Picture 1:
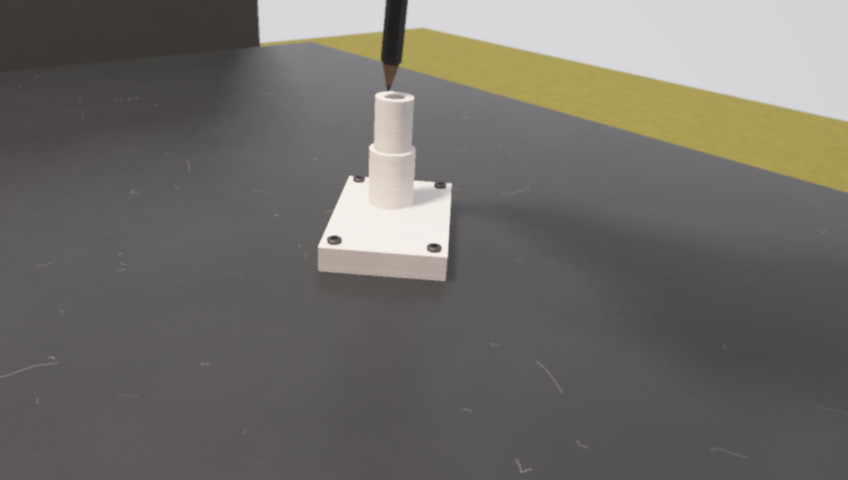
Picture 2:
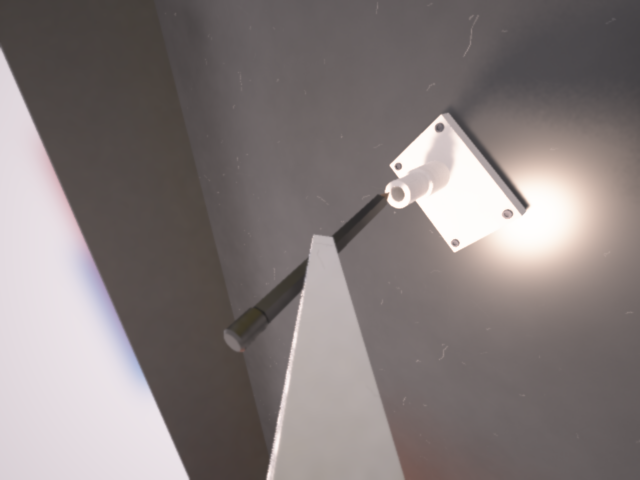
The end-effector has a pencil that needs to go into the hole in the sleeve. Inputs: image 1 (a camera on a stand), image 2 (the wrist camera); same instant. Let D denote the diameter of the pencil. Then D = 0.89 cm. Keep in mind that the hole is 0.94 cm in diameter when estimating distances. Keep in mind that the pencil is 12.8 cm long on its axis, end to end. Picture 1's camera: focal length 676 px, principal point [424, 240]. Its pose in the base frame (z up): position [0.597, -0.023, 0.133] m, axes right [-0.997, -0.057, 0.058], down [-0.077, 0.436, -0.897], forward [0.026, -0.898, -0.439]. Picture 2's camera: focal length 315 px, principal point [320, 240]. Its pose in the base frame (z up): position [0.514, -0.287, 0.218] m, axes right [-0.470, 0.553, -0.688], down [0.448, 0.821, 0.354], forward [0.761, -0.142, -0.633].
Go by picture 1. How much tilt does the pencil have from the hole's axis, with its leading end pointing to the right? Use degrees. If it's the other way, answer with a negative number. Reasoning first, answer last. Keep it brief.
Leading end at [388, 91]
30 mm back along its center line: [394, 23]
If it were straight, that would be at [390, 19]
The difference has a component of 4.2 px to the right
At about 2.43 px/mm, that's 4.2 / 2.43 = 1.7 mm
Its tail end leans asin(1.7 / 30) = 3° that way, so its leading end points to the left
Final answer: -3
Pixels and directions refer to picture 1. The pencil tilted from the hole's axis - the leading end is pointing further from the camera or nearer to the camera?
further
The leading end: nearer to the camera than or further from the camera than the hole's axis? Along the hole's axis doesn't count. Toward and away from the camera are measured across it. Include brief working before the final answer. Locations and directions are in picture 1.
Picture 1: leading end at [388, 91], hole at [394, 96]
Picture 2: leading end at [389, 192], hole at [397, 194]
Let g be the gap along the axis, d the offset away from picture 1's camera, and s the offset to the right in picture 1
s ≈ -2.9 mm
In picture 1 it looks 2.1 mm out along the axis: 0.97 g + 0.25 d = 2.1
In picture 2 it looks -3.1 mm across the axis (down is positive): -0.95 d - 0.3 s = -3.1
Solving: g = 1.1 mm, d = 4.2 mm
Final answer: further
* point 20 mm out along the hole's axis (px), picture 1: [396, 49]
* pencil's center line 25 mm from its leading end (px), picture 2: [371, 209]
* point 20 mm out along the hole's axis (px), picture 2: [378, 203]
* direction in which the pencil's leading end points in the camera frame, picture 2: [0.53, -0.47, 0.70]
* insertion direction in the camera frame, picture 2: [0.69, -0.35, 0.63]
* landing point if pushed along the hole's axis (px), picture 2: [390, 192]
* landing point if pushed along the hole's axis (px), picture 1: [388, 93]
